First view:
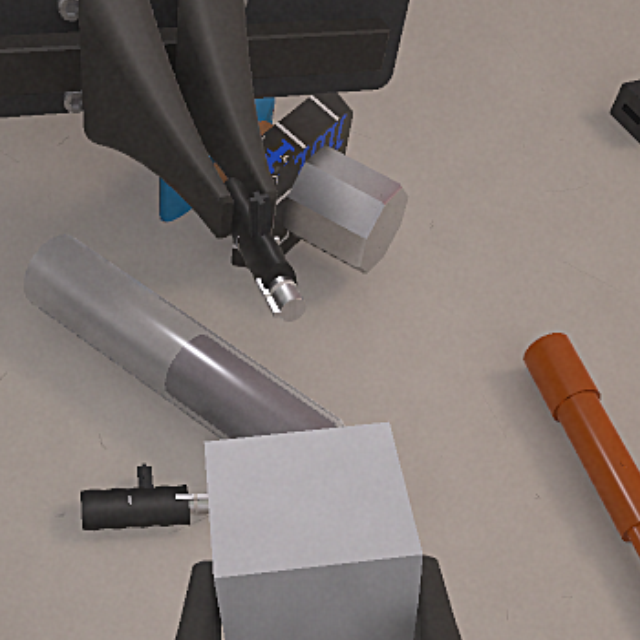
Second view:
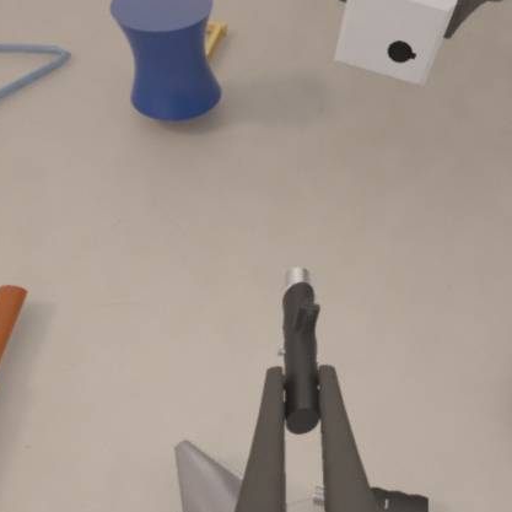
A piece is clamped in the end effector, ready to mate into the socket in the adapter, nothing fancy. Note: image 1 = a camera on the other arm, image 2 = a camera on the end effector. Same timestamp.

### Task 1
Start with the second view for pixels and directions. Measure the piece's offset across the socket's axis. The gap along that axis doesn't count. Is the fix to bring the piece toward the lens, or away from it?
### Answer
Toward the lens, 10.9 mm.

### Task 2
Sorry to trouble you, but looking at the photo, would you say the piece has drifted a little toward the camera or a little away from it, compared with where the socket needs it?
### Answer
away

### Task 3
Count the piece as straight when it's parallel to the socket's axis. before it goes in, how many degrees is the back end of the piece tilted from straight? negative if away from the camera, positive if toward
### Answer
+7°

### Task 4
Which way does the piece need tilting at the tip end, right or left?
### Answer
Right

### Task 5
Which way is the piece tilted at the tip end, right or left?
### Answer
Left
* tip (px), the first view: (293, 310)
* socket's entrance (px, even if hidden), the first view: (276, 503)
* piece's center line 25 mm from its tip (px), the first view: (242, 219)
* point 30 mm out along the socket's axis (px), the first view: (256, 348)
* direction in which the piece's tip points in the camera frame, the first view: [0.37, 0.78, -0.51]
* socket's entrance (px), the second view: (399, 52)
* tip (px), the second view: (297, 275)
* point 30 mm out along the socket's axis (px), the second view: (371, 157)
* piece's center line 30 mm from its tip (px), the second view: (302, 419)
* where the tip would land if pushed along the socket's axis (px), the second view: (355, 84)
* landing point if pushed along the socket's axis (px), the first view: (336, 553)
